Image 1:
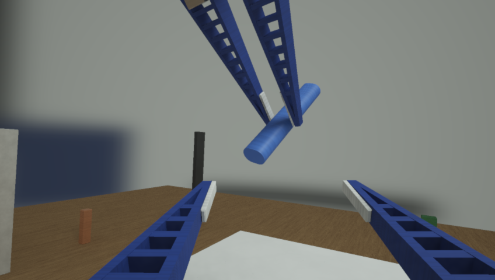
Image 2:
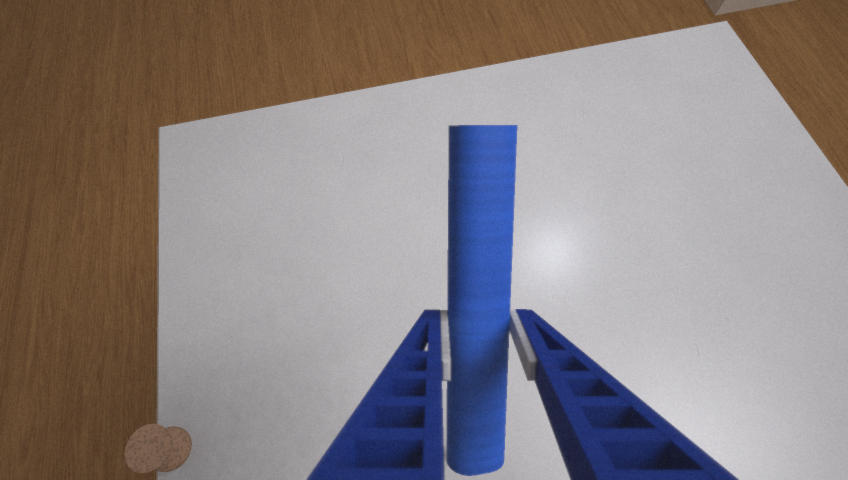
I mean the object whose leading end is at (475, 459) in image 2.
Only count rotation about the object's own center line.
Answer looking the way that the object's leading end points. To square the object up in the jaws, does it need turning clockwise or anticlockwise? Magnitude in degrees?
16 degrees clockwise
